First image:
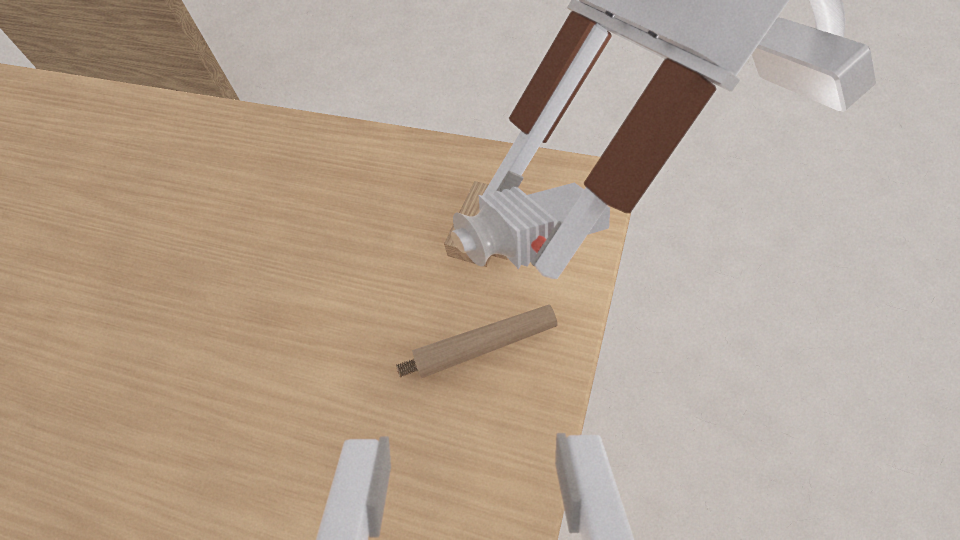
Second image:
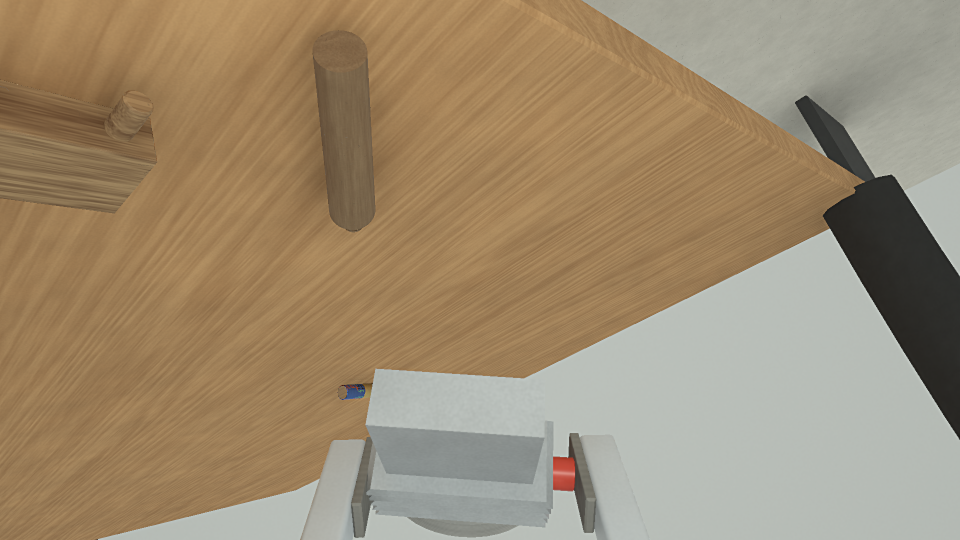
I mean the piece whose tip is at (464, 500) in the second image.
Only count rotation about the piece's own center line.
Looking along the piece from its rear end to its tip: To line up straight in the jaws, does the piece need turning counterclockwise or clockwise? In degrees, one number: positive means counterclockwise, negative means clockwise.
+5
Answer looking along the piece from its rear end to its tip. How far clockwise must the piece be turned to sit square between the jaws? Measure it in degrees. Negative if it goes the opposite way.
-5
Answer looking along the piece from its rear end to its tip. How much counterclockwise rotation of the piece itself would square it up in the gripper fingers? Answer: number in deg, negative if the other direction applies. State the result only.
+5
